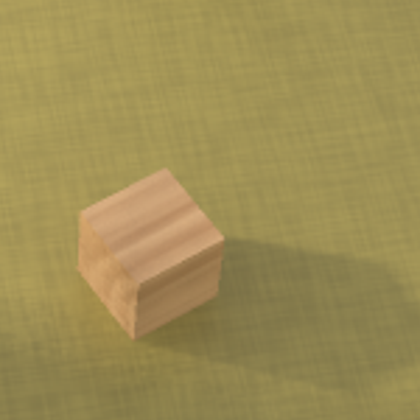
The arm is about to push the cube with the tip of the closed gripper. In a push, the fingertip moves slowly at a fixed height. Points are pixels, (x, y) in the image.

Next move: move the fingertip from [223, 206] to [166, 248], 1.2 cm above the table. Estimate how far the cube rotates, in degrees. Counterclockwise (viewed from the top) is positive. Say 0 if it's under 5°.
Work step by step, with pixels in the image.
In the image, it goes mostly left.
The center of mass is at [149, 254]. Projected to the push's height, it's at [148, 261].
The push's line passes through the center of mass.
Pushing left, through the center of mass, slides it with almost no turn.
Answer: 0
